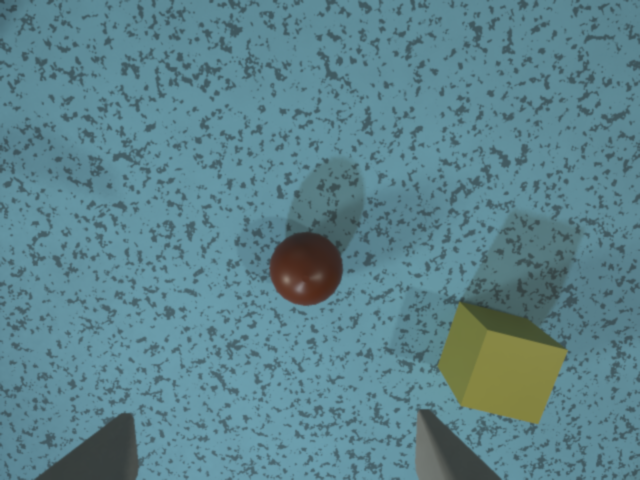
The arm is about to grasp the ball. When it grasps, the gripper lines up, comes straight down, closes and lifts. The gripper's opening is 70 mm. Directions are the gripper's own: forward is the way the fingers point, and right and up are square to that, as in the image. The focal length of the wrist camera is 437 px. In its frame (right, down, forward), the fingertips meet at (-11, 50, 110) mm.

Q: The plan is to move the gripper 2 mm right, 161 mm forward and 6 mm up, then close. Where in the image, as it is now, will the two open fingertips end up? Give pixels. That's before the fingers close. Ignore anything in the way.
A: (245, 262) and (360, 261)

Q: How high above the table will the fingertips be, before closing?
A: 28 mm

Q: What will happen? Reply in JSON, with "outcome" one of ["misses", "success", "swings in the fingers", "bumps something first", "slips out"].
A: {"outcome": "success"}
